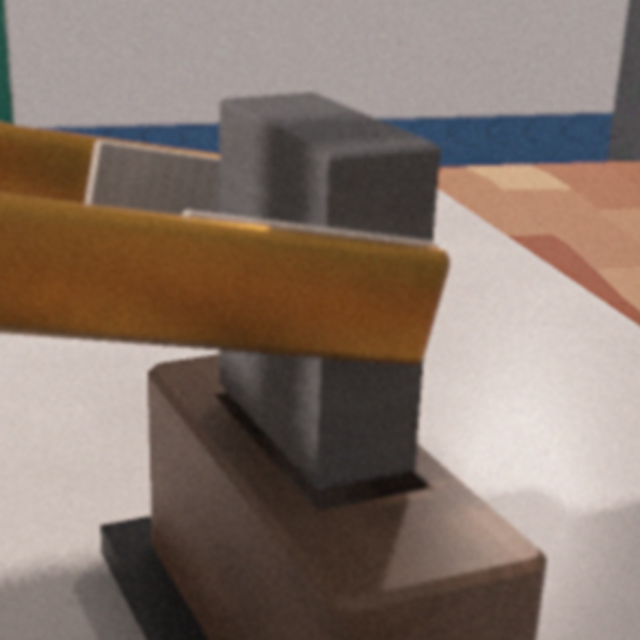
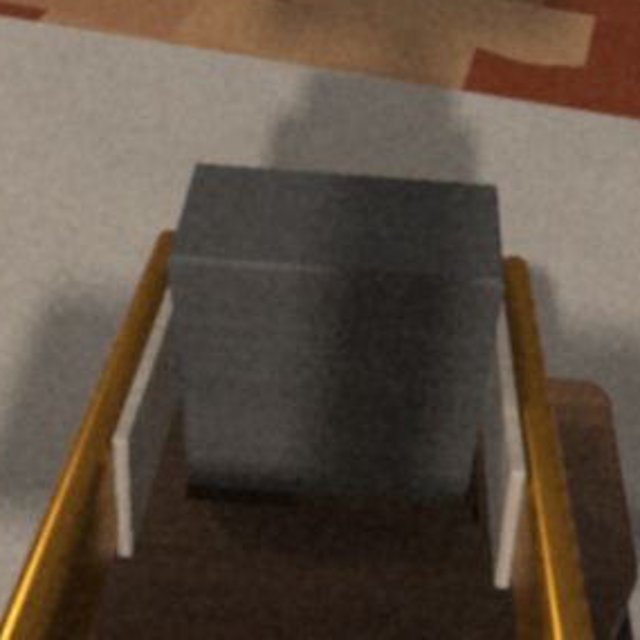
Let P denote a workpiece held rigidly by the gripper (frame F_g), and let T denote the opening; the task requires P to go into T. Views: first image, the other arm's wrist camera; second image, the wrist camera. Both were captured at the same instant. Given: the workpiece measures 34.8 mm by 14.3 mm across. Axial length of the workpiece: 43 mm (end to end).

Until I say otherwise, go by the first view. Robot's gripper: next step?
It's lined up and straight, so guide it straight in.
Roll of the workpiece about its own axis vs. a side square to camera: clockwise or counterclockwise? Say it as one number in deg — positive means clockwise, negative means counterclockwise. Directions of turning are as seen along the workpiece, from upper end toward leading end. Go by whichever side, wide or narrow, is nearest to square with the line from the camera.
-25.3
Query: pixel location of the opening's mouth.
(315, 437)
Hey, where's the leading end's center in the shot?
(310, 426)
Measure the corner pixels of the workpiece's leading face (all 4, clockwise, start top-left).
(223, 386), (303, 374), (409, 472), (317, 489)
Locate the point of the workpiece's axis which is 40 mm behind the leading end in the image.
(320, 143)
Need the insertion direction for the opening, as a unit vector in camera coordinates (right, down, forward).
[0.00, 0.90, 0.43]
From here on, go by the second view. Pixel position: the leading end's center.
(331, 443)
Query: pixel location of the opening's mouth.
(336, 447)
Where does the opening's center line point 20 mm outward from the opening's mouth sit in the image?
(341, 354)
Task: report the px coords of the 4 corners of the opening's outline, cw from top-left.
(210, 379), (473, 400), (478, 523), (184, 499)
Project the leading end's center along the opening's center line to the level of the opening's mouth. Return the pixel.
(330, 450)
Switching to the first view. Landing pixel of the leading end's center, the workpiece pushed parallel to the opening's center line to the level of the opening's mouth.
(309, 436)
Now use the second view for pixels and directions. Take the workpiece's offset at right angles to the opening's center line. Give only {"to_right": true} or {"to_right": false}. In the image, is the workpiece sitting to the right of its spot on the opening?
{"to_right": false}
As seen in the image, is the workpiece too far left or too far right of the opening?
Too far left
